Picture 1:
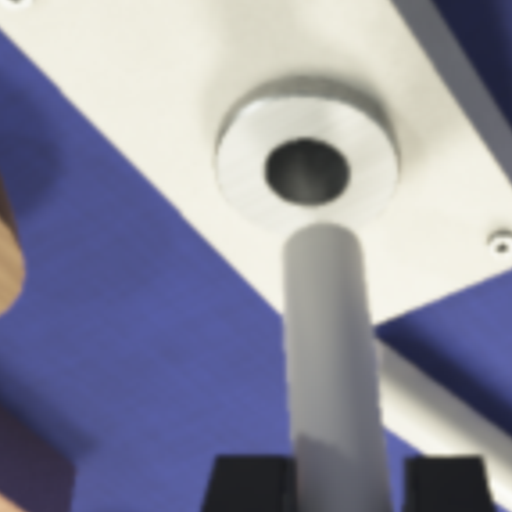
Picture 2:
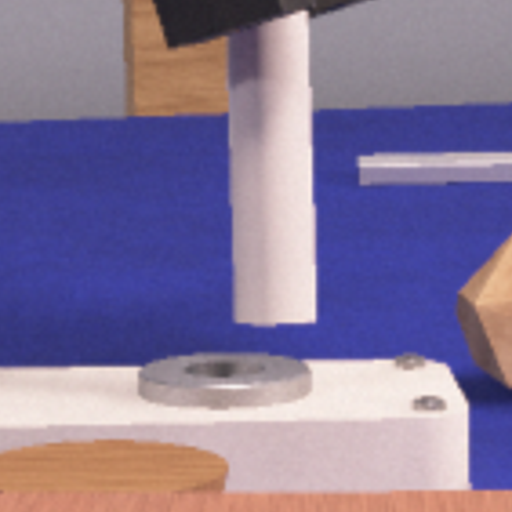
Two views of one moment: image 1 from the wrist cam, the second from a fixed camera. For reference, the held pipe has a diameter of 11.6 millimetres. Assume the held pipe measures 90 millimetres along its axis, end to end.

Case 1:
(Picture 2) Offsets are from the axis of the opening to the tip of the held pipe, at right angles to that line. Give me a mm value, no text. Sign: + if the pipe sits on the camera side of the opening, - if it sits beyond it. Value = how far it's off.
2
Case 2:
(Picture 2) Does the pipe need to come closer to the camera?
No.
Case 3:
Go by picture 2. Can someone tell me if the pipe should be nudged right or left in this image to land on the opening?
It should be nudged left.
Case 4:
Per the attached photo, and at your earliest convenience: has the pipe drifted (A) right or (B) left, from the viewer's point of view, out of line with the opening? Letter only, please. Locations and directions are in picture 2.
A
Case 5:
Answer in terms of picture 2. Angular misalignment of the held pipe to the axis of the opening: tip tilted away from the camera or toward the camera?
Toward
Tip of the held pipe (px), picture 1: [322, 255]
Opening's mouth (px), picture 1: [306, 173]
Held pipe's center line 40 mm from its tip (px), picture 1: [342, 491]
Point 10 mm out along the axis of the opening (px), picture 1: [304, 228]
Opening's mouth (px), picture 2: [224, 368]
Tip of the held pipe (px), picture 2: [275, 320]
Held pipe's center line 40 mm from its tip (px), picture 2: [267, 43]
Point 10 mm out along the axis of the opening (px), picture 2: [222, 301]
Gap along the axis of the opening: 7 mm
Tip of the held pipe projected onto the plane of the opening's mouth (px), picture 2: [277, 370]
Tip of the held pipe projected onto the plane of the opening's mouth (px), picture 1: [323, 216]
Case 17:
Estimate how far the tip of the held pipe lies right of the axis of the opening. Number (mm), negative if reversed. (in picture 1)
2
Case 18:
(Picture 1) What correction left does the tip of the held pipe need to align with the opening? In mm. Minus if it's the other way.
2
